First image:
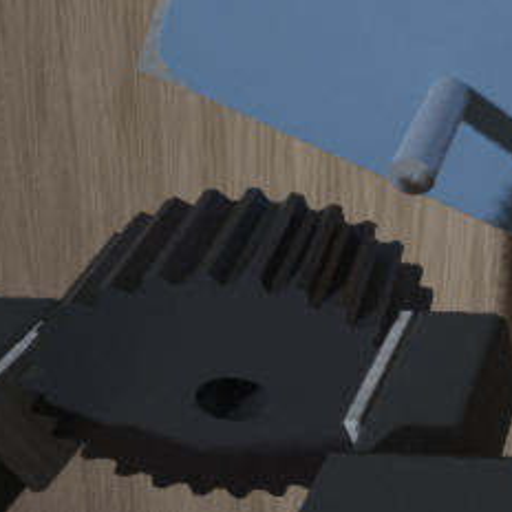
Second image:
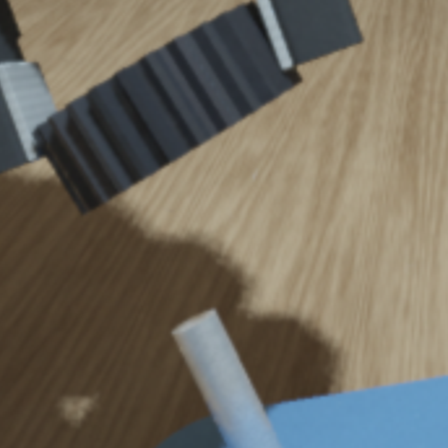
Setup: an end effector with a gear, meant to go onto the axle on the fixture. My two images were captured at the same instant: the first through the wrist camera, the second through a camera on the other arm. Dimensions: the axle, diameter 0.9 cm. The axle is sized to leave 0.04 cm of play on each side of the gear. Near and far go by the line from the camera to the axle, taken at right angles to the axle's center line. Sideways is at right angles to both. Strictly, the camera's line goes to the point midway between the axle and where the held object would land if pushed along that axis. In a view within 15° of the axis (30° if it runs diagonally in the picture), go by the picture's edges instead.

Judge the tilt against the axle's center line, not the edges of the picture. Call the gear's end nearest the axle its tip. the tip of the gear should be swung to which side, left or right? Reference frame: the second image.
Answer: left
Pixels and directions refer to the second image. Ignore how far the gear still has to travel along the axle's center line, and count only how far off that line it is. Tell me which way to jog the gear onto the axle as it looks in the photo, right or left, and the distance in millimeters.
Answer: Left, 14.6 millimeters
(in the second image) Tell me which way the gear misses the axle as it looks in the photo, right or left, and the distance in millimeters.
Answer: Right, 14.6 millimeters
